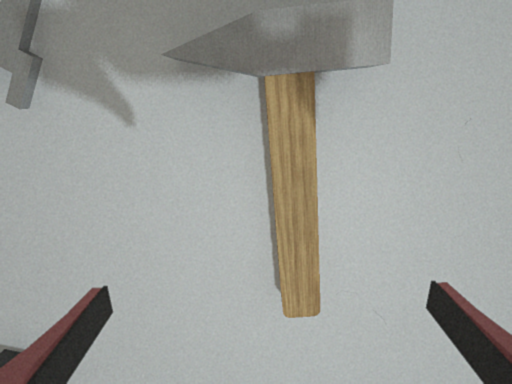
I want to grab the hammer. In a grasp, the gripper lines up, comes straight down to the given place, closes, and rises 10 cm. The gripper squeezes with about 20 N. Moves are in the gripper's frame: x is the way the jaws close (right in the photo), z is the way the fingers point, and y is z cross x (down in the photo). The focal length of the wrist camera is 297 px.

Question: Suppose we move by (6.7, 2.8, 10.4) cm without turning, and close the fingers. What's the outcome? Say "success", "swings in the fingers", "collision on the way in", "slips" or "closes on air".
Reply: collision on the way in

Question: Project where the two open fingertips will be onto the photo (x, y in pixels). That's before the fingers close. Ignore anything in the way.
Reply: (284, 232) and (438, 229)
